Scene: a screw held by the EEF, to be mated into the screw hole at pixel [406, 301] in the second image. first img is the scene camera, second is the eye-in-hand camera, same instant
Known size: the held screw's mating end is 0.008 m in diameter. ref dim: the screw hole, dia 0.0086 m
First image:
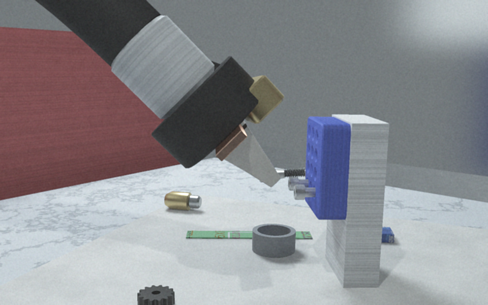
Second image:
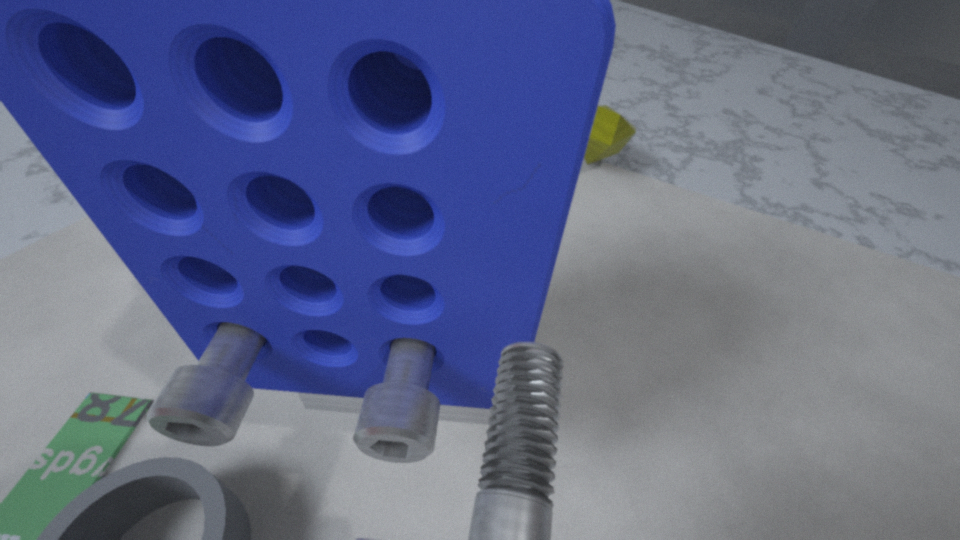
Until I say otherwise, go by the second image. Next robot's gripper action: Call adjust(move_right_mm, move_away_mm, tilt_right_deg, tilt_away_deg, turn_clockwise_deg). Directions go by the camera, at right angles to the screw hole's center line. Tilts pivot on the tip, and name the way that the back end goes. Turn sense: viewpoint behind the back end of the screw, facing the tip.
adjust(-17.9, 5.7, 7, -5, 0)
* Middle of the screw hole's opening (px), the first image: [315, 174]
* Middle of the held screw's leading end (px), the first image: [305, 172]
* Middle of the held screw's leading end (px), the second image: [531, 357]
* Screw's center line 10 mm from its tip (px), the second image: [521, 437]
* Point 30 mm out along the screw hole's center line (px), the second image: [352, 525]
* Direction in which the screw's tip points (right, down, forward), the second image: [0.19, -0.75, 0.63]
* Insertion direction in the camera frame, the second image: [0.06, -0.71, 0.70]
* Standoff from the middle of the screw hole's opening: 11.4 mm
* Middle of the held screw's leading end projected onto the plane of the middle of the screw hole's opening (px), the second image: [529, 289]
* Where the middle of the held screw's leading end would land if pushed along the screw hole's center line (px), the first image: [319, 172]
